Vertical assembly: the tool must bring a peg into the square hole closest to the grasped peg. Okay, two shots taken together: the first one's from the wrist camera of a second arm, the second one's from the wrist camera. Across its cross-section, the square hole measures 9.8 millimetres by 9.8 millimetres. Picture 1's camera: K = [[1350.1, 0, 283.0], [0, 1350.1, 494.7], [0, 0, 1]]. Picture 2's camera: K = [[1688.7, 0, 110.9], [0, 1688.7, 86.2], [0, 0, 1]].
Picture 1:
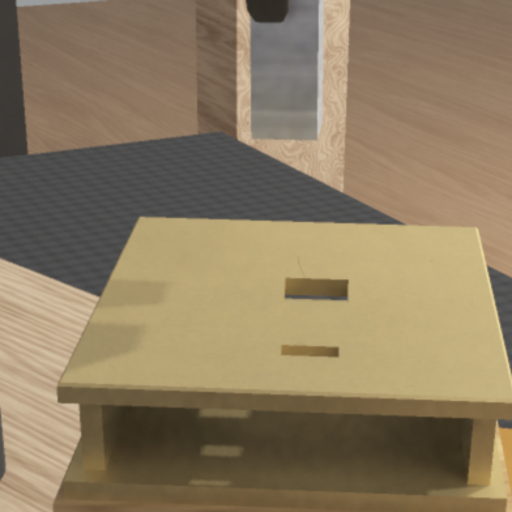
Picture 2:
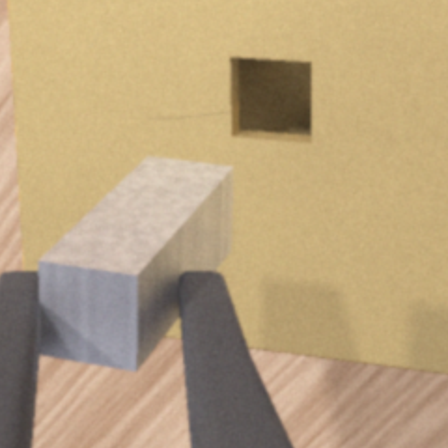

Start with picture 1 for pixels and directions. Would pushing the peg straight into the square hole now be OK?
No. Turn the peg 3° anticlockwise, as seen from its back end. Move the peg 4.7 mm to the right and 1.9 mm nearer to the camera. Then push it straight in.
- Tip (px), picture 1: (287, 130)
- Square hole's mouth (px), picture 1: (315, 289)
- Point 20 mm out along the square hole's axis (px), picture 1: (319, 158)
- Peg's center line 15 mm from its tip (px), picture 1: (287, 22)
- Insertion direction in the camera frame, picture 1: [-0.01, 0.87, 0.48]
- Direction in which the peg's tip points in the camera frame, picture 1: [0.00, 0.86, 0.51]
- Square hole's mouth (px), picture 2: (270, 99)
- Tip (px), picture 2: (189, 203)
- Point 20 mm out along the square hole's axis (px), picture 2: (214, 151)
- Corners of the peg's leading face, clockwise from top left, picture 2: (148, 156), (233, 166), (231, 250), (147, 238)
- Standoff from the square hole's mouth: 23.5 mm
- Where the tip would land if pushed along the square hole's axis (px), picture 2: (257, 138)
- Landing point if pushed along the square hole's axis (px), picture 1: (284, 284)
